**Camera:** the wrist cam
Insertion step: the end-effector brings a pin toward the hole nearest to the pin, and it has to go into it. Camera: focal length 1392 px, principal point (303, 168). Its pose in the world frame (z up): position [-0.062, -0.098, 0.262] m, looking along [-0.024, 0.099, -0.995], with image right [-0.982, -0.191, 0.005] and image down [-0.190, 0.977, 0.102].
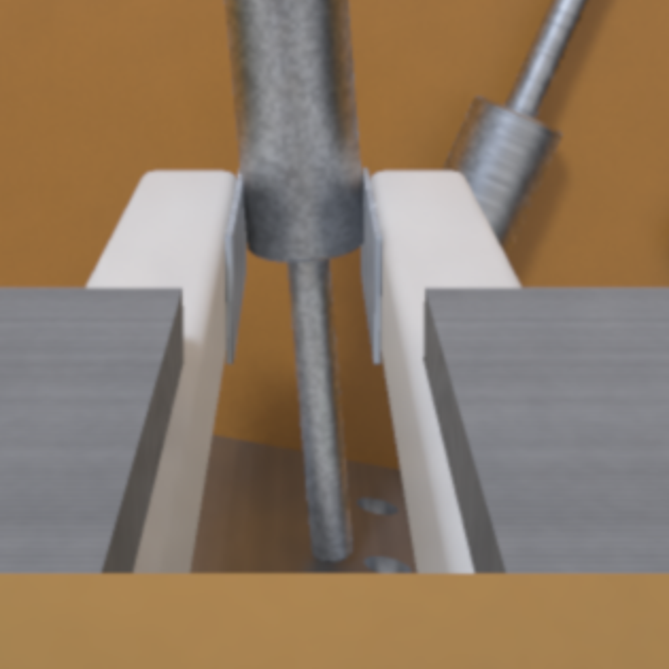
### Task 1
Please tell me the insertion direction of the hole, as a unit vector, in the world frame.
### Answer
[0.00, 1.00, 0.00]
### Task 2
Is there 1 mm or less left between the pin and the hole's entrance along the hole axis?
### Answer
yes
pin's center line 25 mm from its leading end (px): (315, 348)
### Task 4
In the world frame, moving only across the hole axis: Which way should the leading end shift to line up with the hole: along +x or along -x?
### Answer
-x
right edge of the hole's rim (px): (411, 571)
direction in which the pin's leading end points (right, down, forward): [0.08, 0.97, 0.22]
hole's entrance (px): (387, 566)
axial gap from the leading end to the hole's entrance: 0.7 mm
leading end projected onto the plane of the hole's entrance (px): (331, 560)
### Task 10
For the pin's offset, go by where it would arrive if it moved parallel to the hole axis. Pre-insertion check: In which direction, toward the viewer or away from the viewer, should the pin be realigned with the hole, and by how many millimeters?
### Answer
Away from the viewer, 2.1 mm
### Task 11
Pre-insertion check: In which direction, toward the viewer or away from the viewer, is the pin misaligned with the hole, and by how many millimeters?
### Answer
Toward the viewer, 2.1 mm
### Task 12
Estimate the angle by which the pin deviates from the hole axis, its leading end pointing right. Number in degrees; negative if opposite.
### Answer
15
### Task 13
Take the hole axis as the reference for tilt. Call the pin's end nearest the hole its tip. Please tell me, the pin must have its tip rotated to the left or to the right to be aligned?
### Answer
To the left.
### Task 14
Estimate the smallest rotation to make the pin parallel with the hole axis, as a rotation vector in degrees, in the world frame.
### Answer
[7, 0, -16]
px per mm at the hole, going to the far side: 3.2
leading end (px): (332, 554)
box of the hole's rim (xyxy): [364, 556, 411, 576]
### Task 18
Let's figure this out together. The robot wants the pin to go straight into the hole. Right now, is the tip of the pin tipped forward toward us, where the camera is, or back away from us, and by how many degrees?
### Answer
Back away from us, 9 degrees.
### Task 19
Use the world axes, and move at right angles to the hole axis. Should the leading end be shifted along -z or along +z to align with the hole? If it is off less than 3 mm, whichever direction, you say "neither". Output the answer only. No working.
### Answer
neither
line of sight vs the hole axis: 69°
